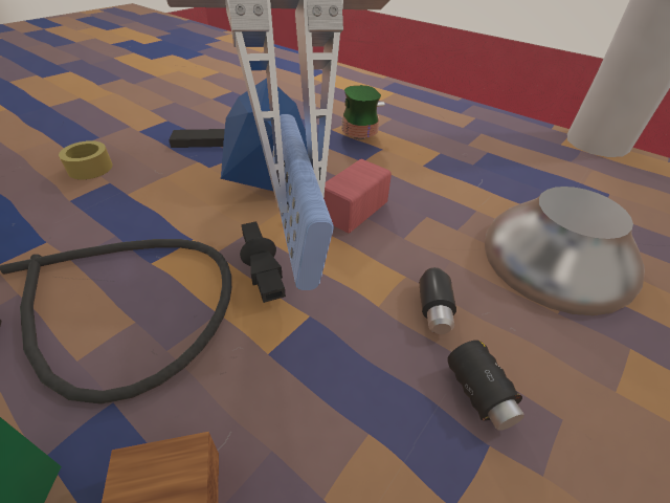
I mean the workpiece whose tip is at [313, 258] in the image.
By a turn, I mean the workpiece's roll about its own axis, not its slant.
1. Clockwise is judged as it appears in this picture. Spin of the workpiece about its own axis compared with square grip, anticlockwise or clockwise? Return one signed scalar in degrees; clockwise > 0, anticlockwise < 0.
8
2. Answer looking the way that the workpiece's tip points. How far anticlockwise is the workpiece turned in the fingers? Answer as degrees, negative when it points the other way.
8
